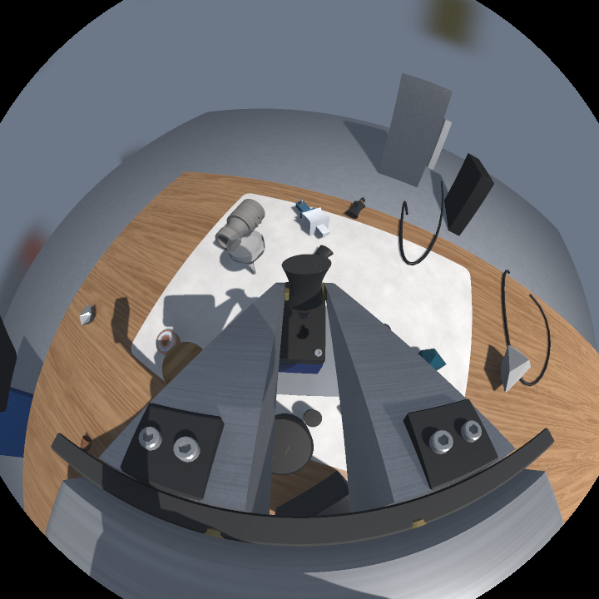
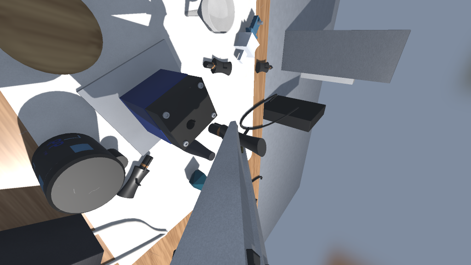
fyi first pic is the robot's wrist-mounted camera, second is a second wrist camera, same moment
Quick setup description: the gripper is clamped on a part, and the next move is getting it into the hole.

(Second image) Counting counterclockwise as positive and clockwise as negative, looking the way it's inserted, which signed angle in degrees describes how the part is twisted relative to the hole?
8°
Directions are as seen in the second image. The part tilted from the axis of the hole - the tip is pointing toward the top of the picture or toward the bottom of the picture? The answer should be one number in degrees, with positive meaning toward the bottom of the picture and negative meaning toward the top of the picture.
0
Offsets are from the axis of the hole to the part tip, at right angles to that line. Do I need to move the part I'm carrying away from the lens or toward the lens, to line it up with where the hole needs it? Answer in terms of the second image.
I need to move it toward the lens.
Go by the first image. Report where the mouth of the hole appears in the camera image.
[302, 332]
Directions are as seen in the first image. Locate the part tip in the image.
[303, 313]
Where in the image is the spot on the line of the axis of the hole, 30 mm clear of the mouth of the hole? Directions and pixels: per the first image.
[303, 317]
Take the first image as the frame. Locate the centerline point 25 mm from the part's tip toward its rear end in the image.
[304, 295]
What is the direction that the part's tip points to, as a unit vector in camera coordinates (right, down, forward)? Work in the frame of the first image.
[-0.01, 0.46, 0.89]
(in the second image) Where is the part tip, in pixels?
[211, 127]
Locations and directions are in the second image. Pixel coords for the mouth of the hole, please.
[190, 124]
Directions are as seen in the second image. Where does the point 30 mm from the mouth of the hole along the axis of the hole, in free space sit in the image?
[211, 133]
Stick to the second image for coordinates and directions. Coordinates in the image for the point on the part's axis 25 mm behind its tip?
[231, 136]
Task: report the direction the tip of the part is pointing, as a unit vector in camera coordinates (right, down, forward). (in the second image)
[-0.79, -0.30, 0.54]
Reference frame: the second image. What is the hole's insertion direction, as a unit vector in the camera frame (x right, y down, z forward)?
[-0.79, -0.30, 0.54]
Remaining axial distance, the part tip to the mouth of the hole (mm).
24.5 mm
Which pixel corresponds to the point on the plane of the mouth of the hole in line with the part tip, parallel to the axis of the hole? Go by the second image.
[194, 121]
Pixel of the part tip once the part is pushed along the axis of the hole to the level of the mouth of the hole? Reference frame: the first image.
[302, 326]
